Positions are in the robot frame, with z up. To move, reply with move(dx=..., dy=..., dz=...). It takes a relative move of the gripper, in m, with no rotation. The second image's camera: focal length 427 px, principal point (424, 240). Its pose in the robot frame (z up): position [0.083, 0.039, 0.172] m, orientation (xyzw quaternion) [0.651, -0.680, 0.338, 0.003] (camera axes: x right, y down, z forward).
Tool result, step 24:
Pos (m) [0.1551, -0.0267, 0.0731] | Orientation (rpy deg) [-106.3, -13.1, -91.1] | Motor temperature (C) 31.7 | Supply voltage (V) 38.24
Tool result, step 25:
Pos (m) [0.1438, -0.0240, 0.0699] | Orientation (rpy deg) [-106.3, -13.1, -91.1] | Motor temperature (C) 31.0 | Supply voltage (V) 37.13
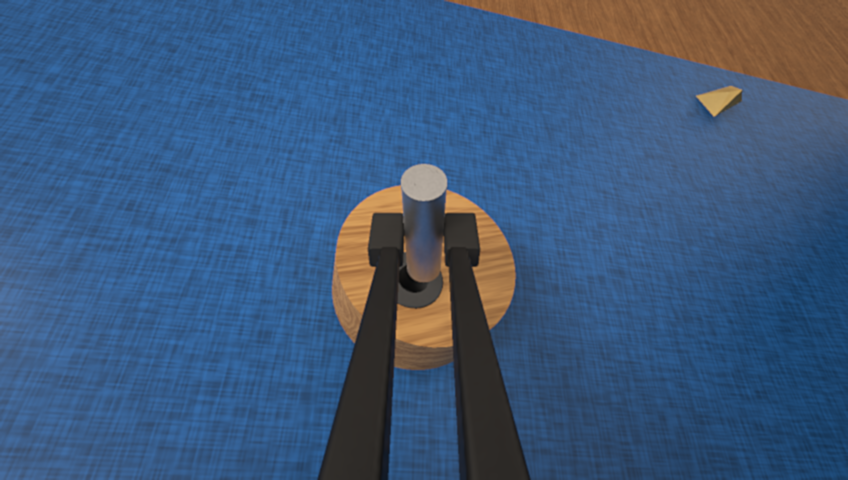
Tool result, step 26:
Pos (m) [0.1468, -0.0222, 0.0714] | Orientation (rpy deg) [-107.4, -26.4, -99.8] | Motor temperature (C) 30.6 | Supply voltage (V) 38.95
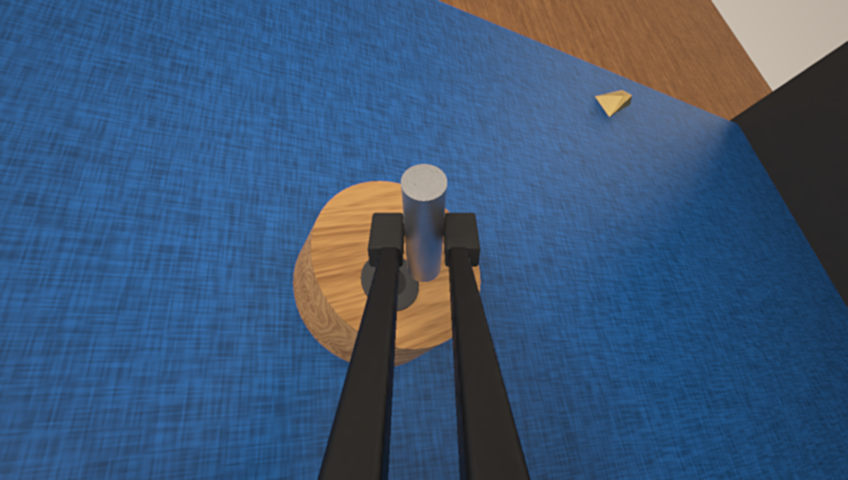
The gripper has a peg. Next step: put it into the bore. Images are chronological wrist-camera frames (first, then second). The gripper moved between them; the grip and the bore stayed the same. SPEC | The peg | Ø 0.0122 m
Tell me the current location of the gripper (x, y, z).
[0.1468, -0.0222, 0.0714]
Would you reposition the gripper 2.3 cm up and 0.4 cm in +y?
move(dx=0.0000, dy=0.0040, dz=0.0230)
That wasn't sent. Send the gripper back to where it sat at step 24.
move(dx=0.0083, dy=-0.0045, dz=0.0017)
